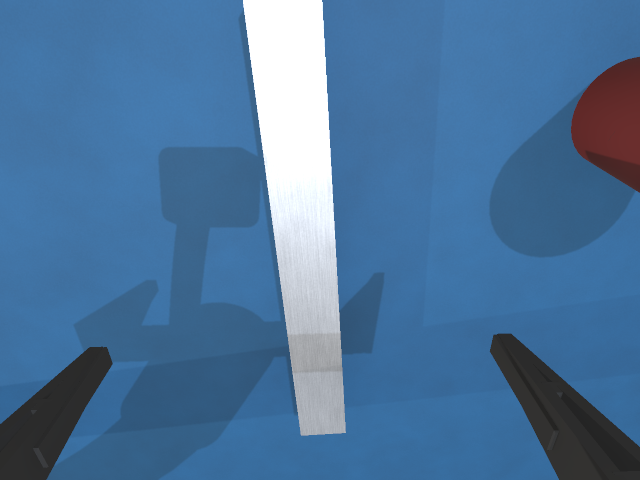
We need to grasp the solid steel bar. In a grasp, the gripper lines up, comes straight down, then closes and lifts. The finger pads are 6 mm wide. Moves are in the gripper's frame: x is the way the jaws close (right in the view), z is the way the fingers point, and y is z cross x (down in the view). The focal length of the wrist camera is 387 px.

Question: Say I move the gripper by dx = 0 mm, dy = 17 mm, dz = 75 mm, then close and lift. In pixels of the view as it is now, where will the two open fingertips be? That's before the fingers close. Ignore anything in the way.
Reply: [191, 270] and [420, 263]

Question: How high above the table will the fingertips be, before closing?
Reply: 14 mm

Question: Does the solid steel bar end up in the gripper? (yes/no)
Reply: yes

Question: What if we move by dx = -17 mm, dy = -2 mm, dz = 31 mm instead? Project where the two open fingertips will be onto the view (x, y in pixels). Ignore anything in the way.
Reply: [102, 292] and [410, 282]
